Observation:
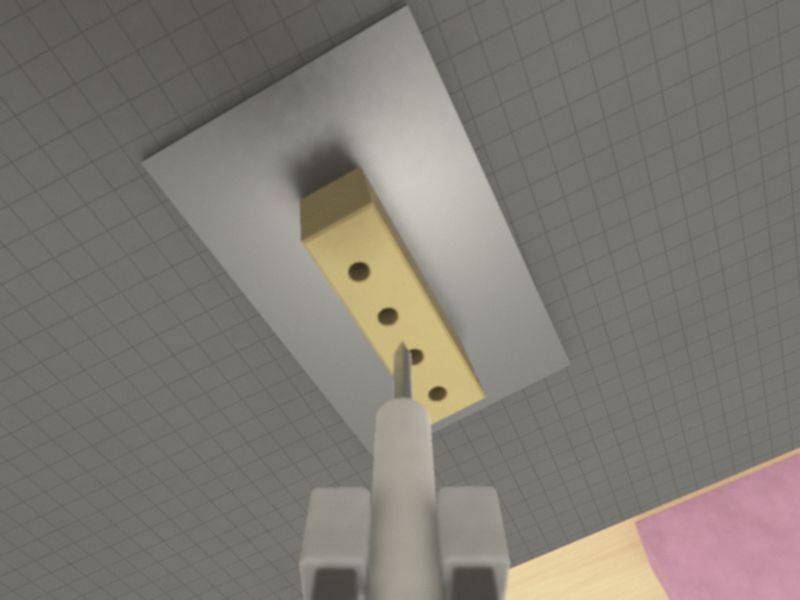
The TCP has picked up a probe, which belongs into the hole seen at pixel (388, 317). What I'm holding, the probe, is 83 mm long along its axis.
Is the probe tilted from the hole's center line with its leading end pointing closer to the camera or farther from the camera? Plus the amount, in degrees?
Farther, 3.9 degrees
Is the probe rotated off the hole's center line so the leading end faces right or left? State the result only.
Right
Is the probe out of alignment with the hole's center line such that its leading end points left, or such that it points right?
Right
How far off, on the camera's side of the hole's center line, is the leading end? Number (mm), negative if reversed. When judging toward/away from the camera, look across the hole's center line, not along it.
12.6
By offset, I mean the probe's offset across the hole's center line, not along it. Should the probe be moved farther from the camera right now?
Yes
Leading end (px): [402, 341]
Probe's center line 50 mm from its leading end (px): [403, 485]
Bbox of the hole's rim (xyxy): [377, 307, 398, 325]
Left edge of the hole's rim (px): [377, 319]
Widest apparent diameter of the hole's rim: 21 px
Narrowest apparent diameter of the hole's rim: 18 px
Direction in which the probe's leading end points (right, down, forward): [0.00, -0.47, 0.88]
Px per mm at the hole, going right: 3.1
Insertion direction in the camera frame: [-0.15, -0.50, 0.85]
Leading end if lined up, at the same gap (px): [404, 380]
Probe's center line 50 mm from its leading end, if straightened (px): [443, 489]
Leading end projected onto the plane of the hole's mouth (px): [385, 281]
